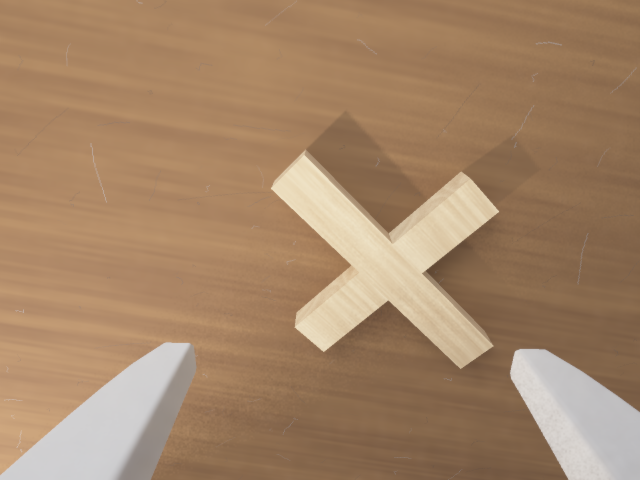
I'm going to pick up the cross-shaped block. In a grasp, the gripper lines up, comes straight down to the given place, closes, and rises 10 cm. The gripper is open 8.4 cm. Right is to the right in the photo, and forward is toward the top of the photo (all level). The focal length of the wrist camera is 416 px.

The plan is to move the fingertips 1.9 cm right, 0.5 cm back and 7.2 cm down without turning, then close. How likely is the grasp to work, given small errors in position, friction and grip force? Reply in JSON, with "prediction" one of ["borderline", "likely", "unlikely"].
{"prediction": "likely"}

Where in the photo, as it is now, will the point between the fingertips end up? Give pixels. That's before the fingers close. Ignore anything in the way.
(388, 261)

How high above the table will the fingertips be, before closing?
0.7 cm

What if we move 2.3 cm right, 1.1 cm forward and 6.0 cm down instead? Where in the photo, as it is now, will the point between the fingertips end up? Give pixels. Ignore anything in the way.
(404, 238)

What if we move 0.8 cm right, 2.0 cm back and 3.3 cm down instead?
(369, 347)
